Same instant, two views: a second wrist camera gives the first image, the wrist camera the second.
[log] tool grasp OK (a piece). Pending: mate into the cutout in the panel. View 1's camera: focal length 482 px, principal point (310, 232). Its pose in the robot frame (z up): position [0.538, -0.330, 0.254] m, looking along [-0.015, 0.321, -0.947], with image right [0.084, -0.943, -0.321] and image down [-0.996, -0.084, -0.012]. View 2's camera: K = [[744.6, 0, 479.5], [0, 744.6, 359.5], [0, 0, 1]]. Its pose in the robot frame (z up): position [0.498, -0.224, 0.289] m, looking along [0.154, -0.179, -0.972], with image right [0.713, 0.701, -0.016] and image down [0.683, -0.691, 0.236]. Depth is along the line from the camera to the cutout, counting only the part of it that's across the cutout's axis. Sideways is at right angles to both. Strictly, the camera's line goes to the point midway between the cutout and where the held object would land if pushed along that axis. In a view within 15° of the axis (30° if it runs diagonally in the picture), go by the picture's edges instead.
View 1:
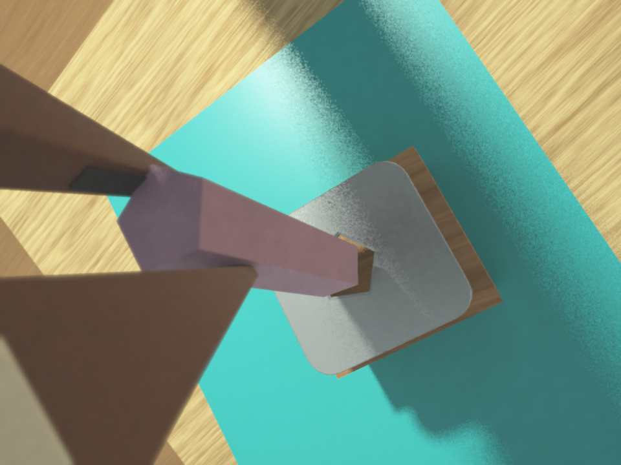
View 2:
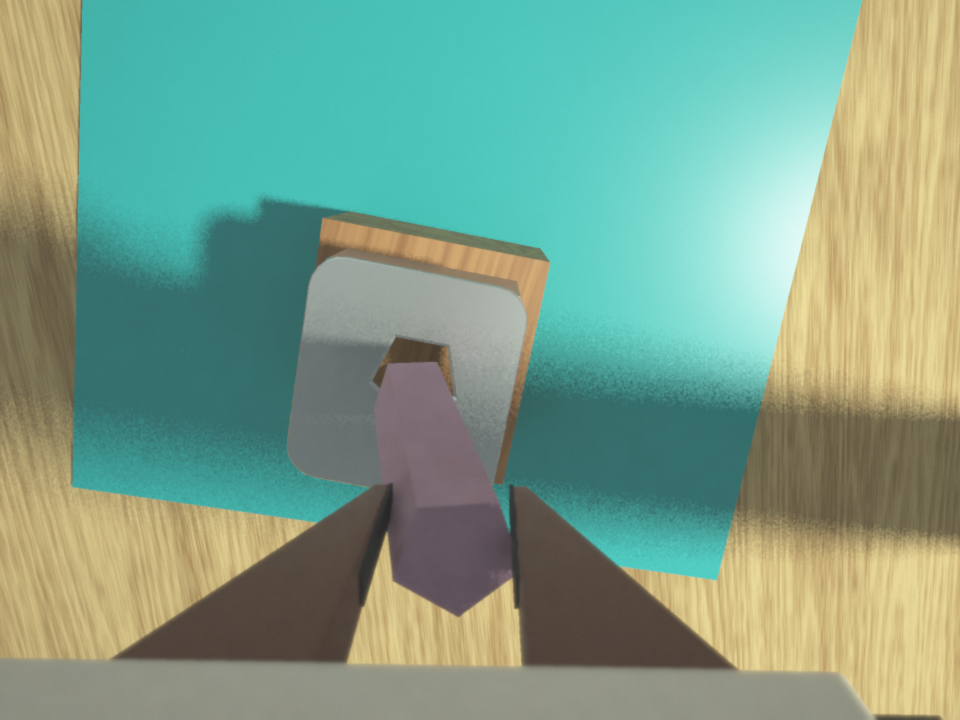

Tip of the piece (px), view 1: (333, 266)
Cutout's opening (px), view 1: (344, 267)
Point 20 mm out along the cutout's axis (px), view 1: (330, 270)
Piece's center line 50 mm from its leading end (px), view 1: (265, 246)
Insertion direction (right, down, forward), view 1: [0.32, 0.01, 0.95]
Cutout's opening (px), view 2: (415, 376)
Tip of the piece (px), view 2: (413, 394)
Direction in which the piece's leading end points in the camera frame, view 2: [-0.17, -0.26, 0.95]
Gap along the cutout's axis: 16.7 mm
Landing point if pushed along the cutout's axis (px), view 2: (418, 379)
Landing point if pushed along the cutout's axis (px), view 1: (344, 264)
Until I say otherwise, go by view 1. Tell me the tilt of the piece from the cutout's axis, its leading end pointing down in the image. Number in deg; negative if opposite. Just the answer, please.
10.1
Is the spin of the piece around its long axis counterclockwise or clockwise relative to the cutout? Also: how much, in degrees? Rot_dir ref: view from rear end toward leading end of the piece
Counterclockwise, 10.4 degrees
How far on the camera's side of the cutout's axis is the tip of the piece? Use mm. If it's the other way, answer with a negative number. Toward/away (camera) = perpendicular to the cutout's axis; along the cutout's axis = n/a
0.3
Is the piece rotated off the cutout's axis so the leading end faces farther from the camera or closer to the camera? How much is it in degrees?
Closer, 3.7 degrees
